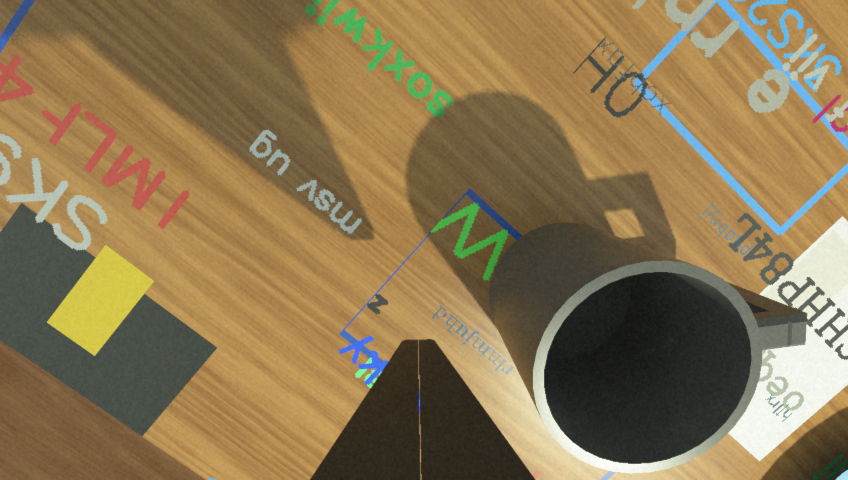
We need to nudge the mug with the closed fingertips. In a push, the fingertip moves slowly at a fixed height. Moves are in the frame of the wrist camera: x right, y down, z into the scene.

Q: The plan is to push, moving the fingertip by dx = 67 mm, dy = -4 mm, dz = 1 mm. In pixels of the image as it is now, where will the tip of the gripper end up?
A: (590, 333)

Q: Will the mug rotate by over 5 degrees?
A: No

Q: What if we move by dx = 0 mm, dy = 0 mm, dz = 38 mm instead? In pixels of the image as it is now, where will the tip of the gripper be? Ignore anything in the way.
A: (419, 323)

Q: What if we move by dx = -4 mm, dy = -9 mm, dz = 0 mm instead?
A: (407, 320)

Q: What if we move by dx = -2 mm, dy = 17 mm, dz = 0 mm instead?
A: (413, 387)

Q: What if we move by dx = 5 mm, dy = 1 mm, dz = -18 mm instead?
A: (431, 360)

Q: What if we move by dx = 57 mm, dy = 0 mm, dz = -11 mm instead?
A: (576, 351)

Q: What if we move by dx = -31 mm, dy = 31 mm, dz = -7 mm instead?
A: (334, 433)

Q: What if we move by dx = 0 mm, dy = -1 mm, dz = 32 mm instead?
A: (419, 324)

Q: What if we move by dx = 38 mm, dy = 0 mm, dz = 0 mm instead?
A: (517, 343)
